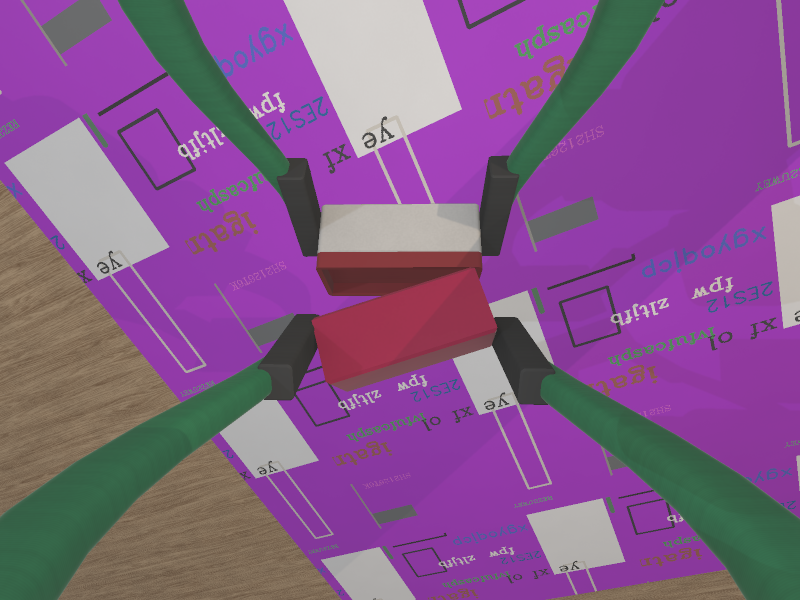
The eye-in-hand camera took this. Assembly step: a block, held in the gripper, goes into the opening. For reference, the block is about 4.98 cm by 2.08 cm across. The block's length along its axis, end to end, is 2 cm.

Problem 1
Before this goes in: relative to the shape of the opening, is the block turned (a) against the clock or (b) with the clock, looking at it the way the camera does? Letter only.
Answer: a
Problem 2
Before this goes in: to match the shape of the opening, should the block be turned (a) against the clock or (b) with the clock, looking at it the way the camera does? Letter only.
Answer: b
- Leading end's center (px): [396, 302]
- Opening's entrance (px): [399, 282]
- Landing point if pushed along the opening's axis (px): [397, 268]
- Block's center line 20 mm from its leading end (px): [415, 362]
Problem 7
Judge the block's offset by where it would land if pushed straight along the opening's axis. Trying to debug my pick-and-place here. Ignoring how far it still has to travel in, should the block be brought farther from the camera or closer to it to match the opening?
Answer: Farther
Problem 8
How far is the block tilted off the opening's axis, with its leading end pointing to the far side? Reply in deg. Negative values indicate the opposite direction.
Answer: -1
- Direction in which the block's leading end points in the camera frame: [-0.28, -0.90, 0.33]
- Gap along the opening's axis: 0.0115 m
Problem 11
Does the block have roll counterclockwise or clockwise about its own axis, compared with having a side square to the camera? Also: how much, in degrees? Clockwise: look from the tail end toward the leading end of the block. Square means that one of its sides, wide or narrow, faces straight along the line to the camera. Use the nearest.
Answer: Counterclockwise, 3°
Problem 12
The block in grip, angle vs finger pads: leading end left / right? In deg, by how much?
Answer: Left, 17°
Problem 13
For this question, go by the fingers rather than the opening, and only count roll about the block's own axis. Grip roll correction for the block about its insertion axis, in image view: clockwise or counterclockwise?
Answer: clockwise
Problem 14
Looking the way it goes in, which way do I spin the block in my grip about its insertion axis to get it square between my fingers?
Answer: Clockwise
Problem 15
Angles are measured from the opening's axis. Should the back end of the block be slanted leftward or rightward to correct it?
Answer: It should be slanted leftward.
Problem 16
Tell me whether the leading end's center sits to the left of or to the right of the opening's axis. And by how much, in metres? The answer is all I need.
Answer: Left, 0.0009 m
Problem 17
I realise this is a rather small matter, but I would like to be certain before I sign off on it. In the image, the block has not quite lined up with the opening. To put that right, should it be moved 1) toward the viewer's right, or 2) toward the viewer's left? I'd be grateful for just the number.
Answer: 1
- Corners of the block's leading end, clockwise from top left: [314, 317], [470, 267], [469, 288], [332, 332]
